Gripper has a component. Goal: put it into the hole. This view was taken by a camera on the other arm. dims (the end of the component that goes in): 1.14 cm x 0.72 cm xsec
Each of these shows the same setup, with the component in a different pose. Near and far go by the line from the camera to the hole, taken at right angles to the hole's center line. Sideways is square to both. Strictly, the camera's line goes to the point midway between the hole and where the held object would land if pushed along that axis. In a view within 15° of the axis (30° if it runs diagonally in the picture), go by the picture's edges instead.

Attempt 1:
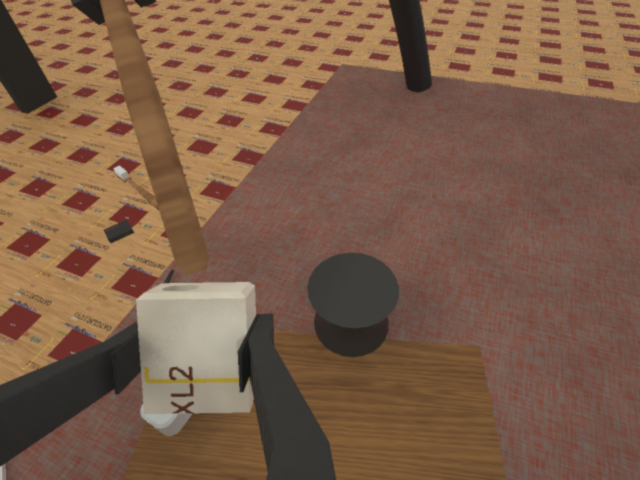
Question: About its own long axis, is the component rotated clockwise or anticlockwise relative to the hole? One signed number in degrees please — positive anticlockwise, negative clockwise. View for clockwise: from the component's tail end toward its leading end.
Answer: 2
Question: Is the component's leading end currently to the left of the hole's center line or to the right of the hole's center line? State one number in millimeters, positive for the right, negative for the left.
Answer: 5.2
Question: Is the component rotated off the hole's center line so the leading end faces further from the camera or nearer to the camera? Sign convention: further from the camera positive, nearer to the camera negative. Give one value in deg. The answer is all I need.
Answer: -11
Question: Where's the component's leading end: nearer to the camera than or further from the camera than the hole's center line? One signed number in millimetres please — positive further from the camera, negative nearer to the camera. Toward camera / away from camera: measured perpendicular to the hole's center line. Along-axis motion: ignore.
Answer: -2.5
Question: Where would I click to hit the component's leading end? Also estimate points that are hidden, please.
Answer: (196, 272)
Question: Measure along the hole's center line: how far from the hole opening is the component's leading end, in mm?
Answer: 5.6 mm

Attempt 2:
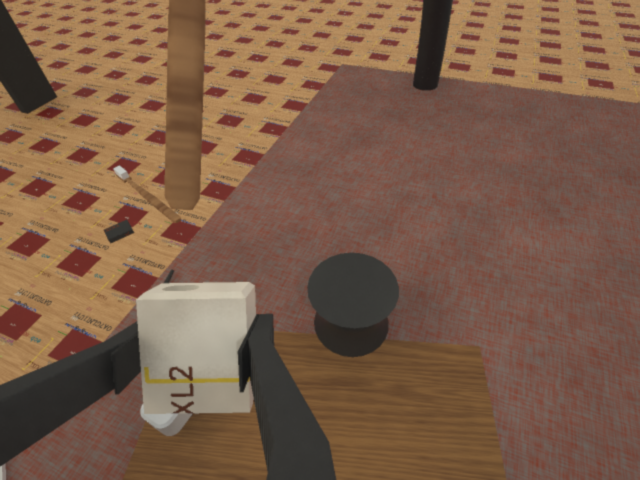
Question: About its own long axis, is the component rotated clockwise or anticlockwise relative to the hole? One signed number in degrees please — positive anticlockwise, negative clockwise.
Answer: 14
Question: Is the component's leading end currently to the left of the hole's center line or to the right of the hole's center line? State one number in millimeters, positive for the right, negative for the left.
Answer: 1.6
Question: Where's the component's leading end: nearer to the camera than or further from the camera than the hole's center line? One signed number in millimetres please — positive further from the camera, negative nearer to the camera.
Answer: 0.2
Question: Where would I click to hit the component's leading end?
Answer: (182, 209)
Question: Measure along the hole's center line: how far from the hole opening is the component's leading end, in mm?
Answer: 27.0 mm

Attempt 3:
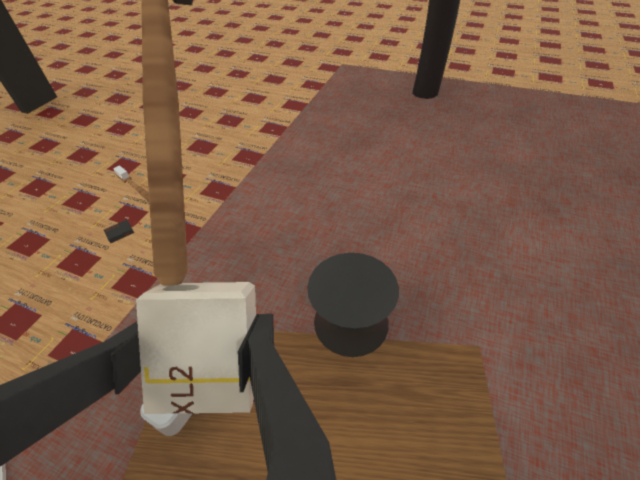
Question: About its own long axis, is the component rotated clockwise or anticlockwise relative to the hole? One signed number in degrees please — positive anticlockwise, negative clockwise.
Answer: 0
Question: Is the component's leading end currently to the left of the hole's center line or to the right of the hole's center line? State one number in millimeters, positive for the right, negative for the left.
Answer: -3.1
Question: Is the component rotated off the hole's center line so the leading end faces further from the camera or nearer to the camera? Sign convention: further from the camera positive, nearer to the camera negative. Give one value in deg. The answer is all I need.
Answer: 0
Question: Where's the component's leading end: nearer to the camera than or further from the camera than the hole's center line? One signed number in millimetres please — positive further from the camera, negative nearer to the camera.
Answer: 3.9
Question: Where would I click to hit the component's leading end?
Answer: (171, 283)
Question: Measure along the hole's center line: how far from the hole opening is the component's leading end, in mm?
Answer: 1.0 mm

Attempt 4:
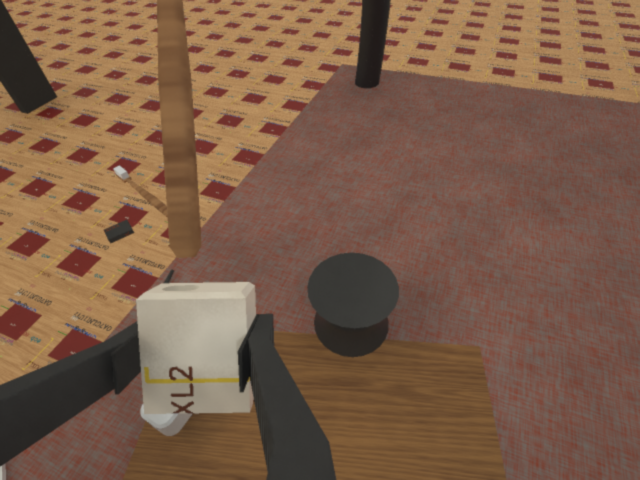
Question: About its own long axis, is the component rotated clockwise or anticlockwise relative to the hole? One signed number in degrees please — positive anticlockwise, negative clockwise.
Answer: -3
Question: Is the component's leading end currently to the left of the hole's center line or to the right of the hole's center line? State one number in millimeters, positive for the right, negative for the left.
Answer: 2.2
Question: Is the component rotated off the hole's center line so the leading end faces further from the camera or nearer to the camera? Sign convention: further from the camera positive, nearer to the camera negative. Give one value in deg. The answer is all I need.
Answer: -2
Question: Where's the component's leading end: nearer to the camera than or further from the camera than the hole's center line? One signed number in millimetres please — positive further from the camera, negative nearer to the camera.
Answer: 8.2
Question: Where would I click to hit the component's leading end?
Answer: (186, 257)
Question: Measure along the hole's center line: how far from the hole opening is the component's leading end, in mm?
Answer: 9.5 mm

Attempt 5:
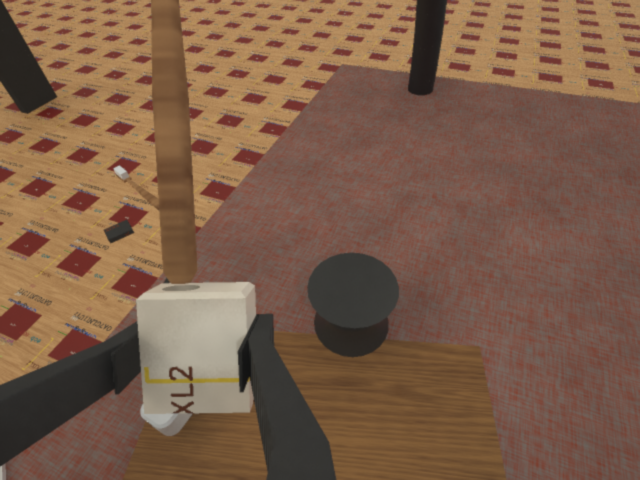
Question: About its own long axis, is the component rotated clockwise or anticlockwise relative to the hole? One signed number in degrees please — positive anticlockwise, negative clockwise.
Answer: 0
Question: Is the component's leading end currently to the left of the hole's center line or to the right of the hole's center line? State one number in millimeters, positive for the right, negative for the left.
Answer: 0.0
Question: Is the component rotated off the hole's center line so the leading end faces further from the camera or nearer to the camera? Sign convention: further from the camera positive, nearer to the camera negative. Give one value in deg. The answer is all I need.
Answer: 0
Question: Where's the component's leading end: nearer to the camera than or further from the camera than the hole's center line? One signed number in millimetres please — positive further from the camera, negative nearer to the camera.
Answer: 0.0
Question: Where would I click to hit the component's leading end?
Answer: (181, 282)
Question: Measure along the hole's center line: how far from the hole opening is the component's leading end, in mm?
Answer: 1.9 mm

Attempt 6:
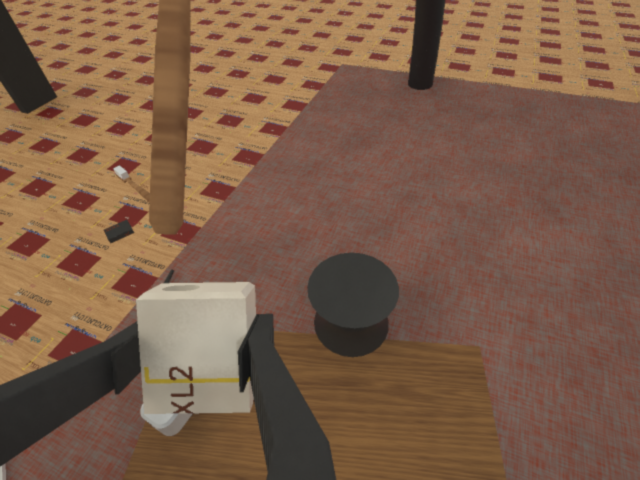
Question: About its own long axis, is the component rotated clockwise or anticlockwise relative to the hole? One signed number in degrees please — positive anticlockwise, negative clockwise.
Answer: 0
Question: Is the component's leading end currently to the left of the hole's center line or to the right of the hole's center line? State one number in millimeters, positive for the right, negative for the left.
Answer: -4.1
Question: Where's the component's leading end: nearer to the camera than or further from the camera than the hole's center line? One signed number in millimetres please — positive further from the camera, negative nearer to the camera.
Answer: 5.4
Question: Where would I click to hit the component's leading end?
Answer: (165, 233)
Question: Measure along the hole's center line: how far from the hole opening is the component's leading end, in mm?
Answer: 18.5 mm

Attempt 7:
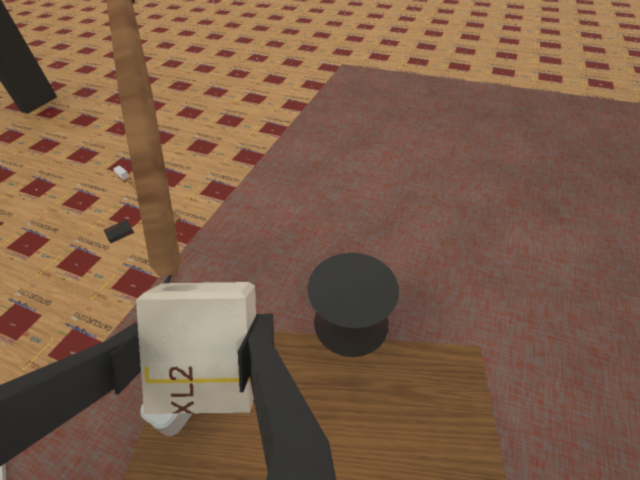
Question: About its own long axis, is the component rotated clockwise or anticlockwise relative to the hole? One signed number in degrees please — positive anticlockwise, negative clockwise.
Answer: -19
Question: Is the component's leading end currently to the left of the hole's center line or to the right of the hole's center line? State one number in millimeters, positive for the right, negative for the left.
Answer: -4.3
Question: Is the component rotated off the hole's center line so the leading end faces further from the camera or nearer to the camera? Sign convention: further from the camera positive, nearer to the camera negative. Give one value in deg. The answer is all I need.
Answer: -3
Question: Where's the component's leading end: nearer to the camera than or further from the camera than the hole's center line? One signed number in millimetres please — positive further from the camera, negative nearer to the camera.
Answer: 5.1
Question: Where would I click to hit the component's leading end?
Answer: (167, 274)
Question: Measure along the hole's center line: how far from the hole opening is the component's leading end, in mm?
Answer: 4.2 mm

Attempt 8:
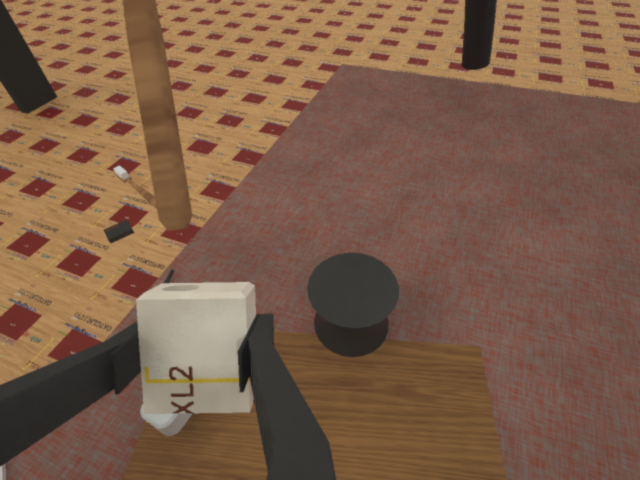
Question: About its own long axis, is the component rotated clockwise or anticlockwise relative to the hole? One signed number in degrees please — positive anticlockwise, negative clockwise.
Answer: -10
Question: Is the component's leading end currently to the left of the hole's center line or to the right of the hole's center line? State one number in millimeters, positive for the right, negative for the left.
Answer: -0.1
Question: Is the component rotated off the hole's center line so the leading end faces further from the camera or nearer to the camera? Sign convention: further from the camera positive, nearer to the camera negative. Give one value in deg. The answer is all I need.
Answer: -3
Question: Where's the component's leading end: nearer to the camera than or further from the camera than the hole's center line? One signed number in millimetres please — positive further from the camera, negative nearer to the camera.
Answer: -0.1
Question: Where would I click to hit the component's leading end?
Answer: (177, 229)
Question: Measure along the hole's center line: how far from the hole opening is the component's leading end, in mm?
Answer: 20.2 mm
